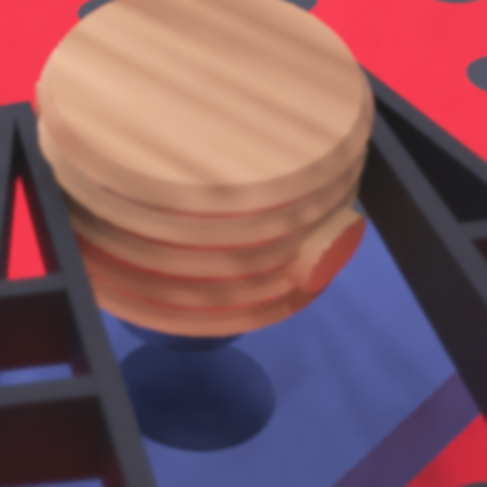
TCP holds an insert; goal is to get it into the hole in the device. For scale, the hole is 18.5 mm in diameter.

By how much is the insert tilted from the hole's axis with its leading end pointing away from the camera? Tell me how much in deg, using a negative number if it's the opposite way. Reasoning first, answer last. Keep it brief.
If it were straight, the insert would be seen about 48° from end-on
It's seen about 40° from end-on
Its top leans 48 - 40 = 8° towards the camera, so its leading end points away from the camera
So: 8

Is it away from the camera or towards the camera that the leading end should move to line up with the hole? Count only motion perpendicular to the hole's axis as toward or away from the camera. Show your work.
Leading end at (182, 292), hole at (191, 391)
Gap along the axis ≈ 12.7 mm
Pushed straight in, it lands at (180, 372)
Its miss has a component of 17.8 px away from the camera
Scale that way ≈ 6.13 px/mm
Offset = 17.8 / 6.13 = 2.9 mm
So: Towards

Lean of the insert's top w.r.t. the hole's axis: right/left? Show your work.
Leading end at (182, 292)
30 mm back along its center line: (200, 99)
If it were straight, that would be at (188, 71)
The difference has a component of 13.1 px right
At about 10.42 px/mm, that's 13.1 / 10.42 = 1.3 mm
Its top leans asin(1.3 / 30) = 2° that way, so its leading end points left
So: Right
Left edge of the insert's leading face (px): (106, 285)
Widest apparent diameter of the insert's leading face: 155 px
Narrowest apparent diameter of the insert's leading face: 114 px
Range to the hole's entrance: 17.2 cm
